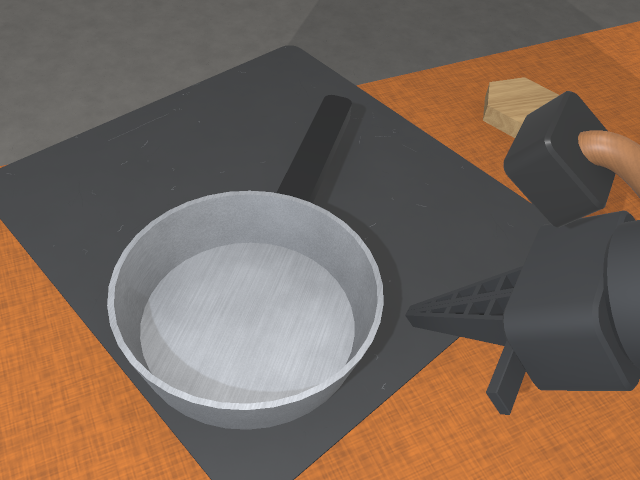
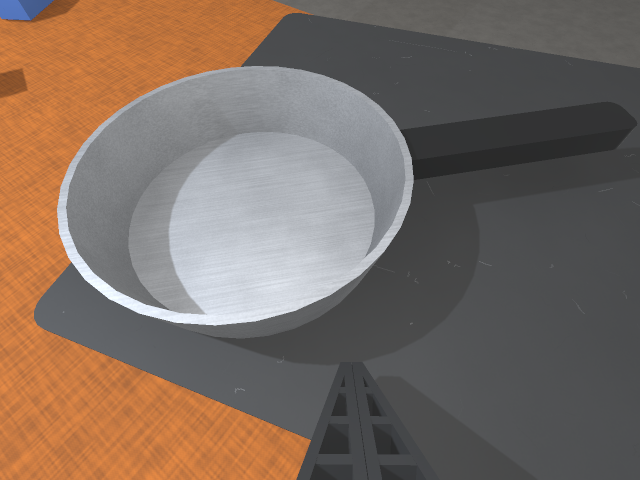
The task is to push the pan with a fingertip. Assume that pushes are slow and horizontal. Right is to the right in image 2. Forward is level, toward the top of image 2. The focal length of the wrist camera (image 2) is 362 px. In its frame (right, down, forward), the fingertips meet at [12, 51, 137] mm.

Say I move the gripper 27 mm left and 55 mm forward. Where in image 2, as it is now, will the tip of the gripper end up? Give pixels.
[288, 251]

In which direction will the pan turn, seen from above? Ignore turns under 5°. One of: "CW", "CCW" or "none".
none
